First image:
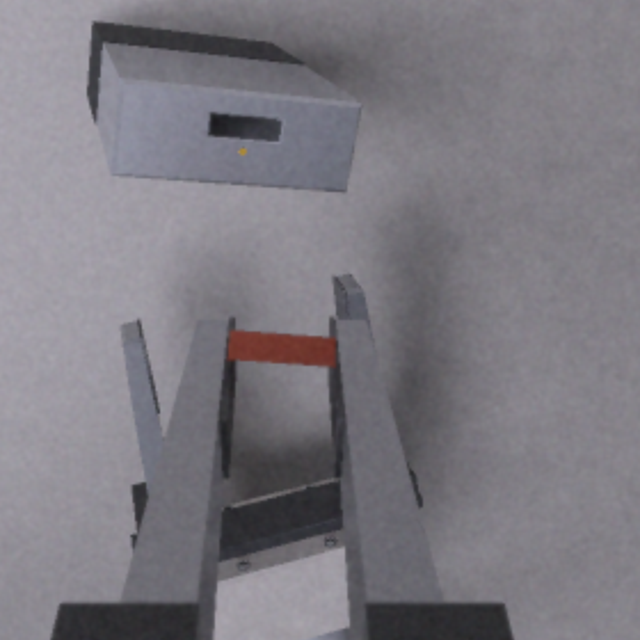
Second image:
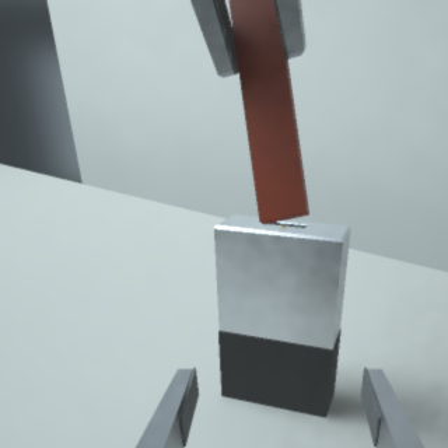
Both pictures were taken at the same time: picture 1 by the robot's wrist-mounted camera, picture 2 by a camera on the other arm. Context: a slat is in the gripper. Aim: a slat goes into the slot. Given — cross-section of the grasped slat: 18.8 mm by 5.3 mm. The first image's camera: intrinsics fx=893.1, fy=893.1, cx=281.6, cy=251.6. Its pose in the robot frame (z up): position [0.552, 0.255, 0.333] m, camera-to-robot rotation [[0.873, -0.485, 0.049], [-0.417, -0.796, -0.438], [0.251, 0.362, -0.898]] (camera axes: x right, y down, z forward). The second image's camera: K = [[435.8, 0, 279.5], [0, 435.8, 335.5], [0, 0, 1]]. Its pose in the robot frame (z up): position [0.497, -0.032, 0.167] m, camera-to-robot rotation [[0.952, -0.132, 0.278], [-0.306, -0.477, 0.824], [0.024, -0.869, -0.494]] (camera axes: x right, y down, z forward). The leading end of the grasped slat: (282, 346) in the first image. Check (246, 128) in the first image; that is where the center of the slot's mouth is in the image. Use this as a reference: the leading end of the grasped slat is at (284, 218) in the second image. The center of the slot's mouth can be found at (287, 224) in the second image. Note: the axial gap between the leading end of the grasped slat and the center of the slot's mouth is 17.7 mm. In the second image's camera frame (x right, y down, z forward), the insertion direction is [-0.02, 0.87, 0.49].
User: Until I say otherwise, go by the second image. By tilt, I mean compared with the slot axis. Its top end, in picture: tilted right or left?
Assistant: left

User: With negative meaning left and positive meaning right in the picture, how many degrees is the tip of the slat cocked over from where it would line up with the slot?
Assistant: 10°

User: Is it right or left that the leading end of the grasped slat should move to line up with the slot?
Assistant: Right

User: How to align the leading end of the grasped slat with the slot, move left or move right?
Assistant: Right

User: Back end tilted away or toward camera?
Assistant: away

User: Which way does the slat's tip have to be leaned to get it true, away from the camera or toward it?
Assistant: Away

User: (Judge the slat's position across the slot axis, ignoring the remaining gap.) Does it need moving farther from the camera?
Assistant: Yes.

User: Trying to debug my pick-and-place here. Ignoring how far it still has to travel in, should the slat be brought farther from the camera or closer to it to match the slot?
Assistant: Farther

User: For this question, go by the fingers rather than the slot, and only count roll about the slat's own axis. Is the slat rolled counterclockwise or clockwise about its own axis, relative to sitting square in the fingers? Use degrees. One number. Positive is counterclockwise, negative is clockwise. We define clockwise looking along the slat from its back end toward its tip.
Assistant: -4
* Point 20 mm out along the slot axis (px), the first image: (263, 147)
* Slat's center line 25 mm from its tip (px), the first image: (282, 346)
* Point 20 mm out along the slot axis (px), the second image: (288, 184)
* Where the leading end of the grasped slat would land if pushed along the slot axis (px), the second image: (283, 262)
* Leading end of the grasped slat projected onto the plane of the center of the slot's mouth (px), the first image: (266, 318)

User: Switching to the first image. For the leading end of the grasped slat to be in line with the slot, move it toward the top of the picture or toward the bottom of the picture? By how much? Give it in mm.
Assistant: 56.9 mm up

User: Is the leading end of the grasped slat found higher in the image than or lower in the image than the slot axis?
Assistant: Lower
